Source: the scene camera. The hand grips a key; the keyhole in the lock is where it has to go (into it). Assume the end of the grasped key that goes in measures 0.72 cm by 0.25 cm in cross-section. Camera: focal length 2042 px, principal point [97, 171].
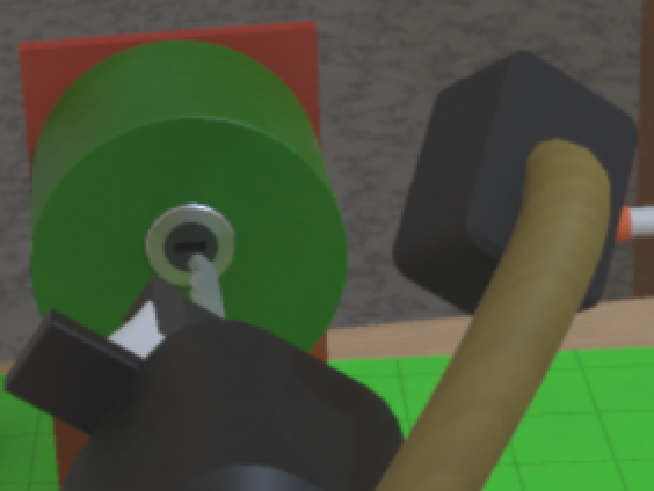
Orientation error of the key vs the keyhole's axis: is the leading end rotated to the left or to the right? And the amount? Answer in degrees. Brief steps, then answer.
Leading end at [199, 259]
30 mm back along its center line: [208, 316]
If it were straight, that would be at [208, 316]
The difference has a component of 0.0 px to the right
At about 4.48 px/mm, that's 0.0 / 4.48 = 0.0 mm
Its rear end leans asin(0.0 / 30) = 0° that way
Answer: 0 deg
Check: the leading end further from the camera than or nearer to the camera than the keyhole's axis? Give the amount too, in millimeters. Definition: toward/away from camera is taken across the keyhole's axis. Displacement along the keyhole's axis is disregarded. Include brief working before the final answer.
Leading end at [199, 259], keyhole at [190, 247]
Gap along the axis ≈ 7.1 mm
Pushed straight in, it lands at [197, 247]
Its miss has a component of 1.3 px further from the camera
Scale that way ≈ 3.78 px/mm
Offset = 1.3 / 3.78 = 0.3 mm
Answer: Further, 0.3 mm
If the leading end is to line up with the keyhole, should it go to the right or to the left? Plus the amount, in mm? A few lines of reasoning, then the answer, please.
Leading end at [199, 259], keyhole at [190, 247]
Gap along the axis ≈ 7.1 mm
Pushed straight in, it lands at [197, 247]
Its miss has a component of 6.4 px to the right
Scale that way ≈ 4.17 px/mm
Offset = 6.4 / 4.17 = 1.5 mm
Answer: Left, 1.5 mm
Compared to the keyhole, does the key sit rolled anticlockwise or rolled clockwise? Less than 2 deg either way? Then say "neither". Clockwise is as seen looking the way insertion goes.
Clockwise
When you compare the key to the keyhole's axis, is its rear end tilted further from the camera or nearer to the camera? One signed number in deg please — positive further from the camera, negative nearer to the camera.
0
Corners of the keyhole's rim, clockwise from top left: [174, 243], [206, 240], [206, 251], [175, 253]
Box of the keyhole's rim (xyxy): [174, 240, 206, 253]
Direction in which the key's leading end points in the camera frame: [-0.02, -0.38, 0.93]
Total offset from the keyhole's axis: 1.6 mm
